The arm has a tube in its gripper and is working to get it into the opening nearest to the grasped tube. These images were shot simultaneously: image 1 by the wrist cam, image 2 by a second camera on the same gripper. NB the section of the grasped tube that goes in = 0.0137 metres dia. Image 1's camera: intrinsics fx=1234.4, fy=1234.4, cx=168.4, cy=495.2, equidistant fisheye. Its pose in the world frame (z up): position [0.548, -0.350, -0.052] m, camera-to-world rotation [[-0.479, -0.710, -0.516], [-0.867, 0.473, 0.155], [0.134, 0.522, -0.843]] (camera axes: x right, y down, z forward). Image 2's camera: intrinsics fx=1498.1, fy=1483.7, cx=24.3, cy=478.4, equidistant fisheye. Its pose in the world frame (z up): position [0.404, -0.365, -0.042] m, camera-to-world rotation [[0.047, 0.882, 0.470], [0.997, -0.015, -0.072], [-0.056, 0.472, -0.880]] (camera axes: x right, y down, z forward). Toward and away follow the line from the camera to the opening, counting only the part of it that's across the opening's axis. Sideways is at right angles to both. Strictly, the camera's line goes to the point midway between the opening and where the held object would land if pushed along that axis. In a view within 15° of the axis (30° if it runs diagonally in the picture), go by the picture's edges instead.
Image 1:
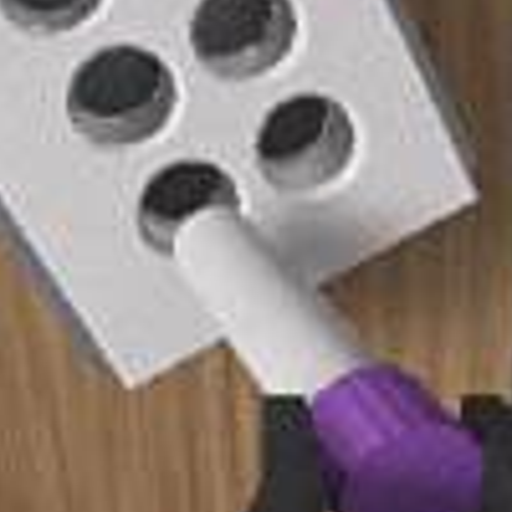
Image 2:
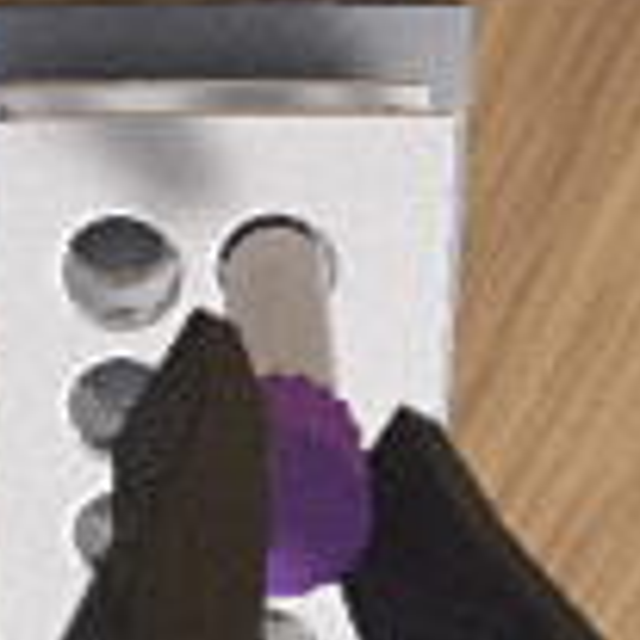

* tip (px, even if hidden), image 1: [214, 244]
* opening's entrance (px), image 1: [193, 211]
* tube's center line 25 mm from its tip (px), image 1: [265, 306]
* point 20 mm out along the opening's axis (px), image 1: [213, 253]
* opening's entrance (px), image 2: [273, 270]
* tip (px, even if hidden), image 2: [277, 274]
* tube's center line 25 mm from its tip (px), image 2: [277, 333]
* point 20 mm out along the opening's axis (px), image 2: [288, 323]
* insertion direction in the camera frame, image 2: [0.06, -0.47, 0.88]
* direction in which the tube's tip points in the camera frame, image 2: [0.16, -0.41, 0.90]
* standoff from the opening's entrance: 9.7 mm
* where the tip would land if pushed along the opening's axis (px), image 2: [271, 250]
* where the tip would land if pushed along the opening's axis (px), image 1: [204, 224]
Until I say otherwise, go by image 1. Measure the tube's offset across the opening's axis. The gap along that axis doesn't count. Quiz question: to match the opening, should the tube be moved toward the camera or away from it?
Toward it
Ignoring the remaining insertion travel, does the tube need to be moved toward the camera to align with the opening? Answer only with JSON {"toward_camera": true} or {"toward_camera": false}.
{"toward_camera": true}
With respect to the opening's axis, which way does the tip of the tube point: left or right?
left
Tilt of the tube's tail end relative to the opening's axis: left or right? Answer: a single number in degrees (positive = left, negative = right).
-6
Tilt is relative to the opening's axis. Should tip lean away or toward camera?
away
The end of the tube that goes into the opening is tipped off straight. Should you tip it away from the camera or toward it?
away
